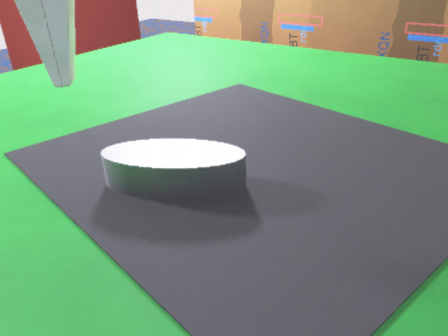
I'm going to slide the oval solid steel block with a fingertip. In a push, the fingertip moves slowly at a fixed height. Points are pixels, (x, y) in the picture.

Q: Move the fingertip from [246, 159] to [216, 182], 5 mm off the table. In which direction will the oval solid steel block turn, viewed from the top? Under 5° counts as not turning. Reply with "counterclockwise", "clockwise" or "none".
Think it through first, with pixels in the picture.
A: In the picture, it goes mostly left.
The center of mass is at [173, 168]. Projected to the push's height, it's at [174, 177].
The push's line passes below the center of mass.
Pushing left, below the center of mass, turns it clockwise.
Answer: clockwise
